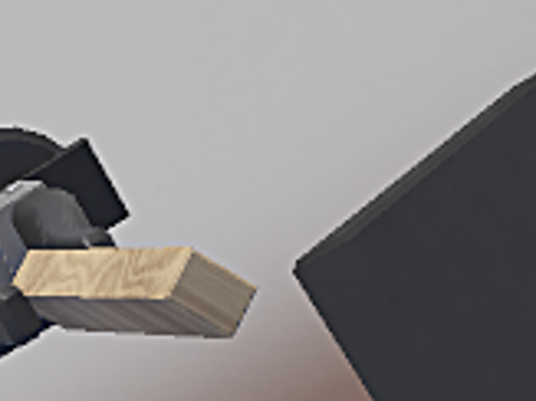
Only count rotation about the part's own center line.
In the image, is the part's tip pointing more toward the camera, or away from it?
toward

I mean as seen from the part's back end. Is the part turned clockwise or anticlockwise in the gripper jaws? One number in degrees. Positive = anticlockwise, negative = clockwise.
-30
